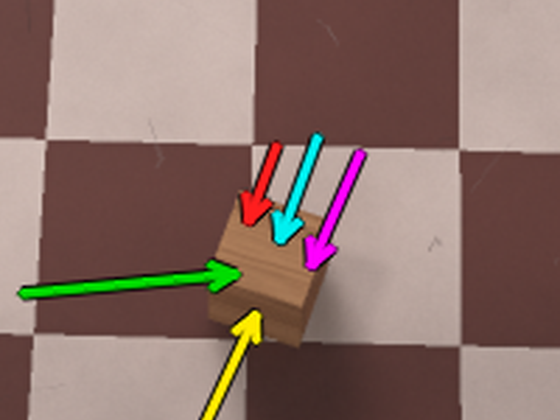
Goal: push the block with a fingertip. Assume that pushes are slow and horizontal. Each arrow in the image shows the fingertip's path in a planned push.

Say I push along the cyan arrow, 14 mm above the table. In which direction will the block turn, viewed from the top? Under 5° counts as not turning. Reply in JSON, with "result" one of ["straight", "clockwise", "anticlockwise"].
{"result": "straight"}
